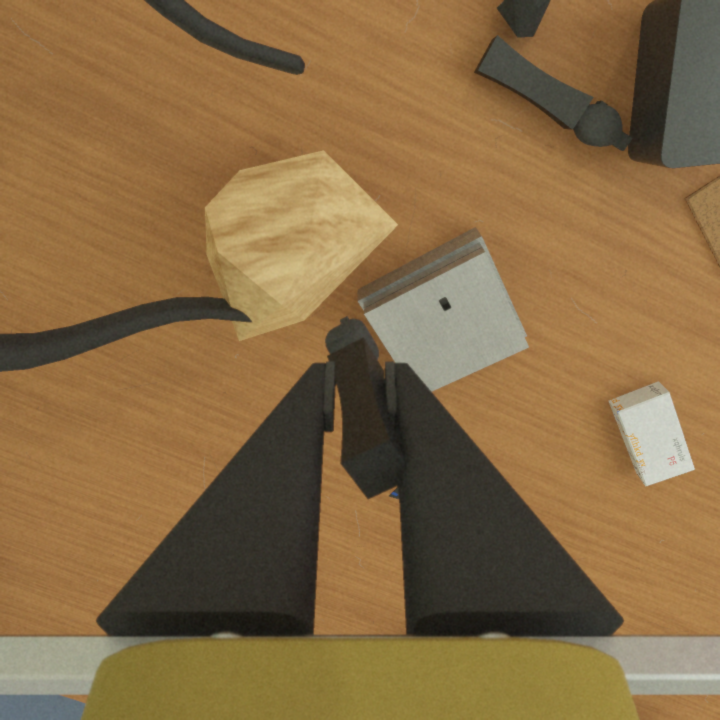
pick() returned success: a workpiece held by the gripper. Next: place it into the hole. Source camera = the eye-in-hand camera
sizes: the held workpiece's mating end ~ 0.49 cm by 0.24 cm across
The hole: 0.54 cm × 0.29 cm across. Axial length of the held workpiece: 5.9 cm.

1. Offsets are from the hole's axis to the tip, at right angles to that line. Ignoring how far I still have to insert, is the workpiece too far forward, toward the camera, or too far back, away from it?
It's too far forward.
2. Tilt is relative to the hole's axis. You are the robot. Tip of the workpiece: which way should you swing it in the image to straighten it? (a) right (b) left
a
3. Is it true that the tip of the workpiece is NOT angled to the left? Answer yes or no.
no
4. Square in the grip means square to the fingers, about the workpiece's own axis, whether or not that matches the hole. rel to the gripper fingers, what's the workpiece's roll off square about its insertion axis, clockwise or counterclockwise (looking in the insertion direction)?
counterclockwise
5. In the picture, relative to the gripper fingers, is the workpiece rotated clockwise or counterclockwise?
It's rotated counterclockwise.
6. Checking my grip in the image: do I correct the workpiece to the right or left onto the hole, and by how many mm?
Right, 31.8 mm
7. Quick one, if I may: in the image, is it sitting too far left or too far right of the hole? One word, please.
left
